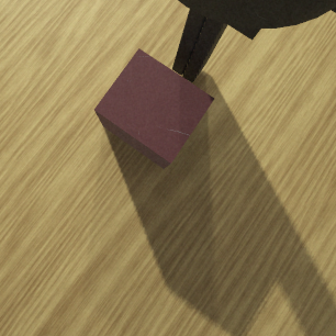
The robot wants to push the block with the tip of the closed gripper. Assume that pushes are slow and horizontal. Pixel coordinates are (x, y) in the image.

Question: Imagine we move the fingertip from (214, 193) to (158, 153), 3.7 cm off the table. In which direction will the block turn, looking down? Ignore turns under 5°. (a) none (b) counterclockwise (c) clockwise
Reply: c

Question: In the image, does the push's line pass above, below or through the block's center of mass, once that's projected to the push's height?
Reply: Below it

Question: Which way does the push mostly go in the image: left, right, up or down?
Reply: left
